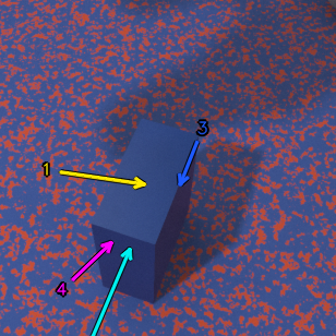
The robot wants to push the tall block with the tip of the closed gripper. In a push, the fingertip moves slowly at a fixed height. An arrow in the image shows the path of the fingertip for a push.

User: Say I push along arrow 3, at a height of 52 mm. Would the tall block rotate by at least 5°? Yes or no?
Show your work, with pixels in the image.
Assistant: The push goes from (197, 141) to (180, 184).
In the image, it goes mostly down.
The center of mass is at (147, 215). Projected to the push's height, it's at (147, 205).
The push's line passes right of the center of mass.
Pushing down, right of the center of mass, turns it clockwise.
Answer: Yes
